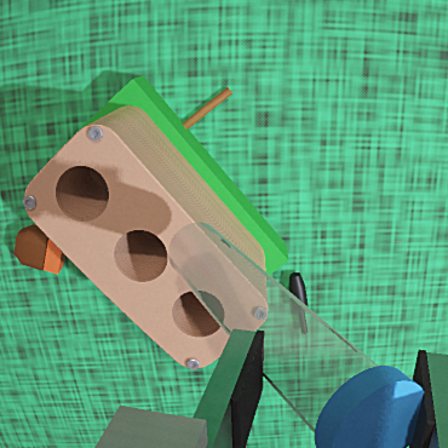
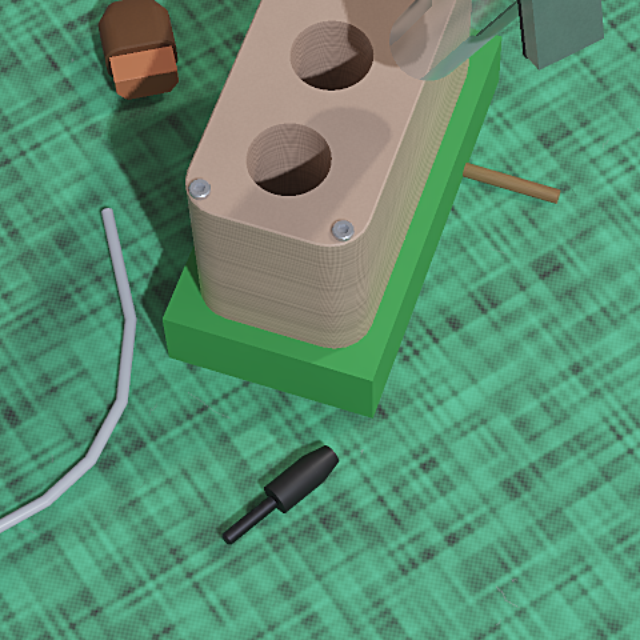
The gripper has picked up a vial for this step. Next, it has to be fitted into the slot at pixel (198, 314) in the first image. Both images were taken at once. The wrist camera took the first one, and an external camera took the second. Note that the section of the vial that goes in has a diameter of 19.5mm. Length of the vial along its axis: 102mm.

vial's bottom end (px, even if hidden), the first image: (194, 248)
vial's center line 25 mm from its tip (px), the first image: (222, 277)
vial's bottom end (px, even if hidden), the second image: (425, 44)
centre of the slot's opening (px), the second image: (288, 159)
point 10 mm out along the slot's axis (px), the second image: (287, 138)
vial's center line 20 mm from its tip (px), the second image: (444, 26)
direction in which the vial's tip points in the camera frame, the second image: [-0.24, 0.09, 0.97]
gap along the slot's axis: 25.9 mm
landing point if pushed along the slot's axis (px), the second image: (424, 100)
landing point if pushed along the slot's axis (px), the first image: (201, 223)

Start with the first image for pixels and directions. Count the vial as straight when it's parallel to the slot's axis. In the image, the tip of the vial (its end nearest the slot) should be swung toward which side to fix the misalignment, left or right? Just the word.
right

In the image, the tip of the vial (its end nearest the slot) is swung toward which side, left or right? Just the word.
left

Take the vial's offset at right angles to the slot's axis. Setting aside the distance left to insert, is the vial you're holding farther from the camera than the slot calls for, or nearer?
Nearer

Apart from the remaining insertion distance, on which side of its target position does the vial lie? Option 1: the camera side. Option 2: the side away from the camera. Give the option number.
1

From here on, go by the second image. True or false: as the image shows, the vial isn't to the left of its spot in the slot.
True

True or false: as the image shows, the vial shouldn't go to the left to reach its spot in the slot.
False
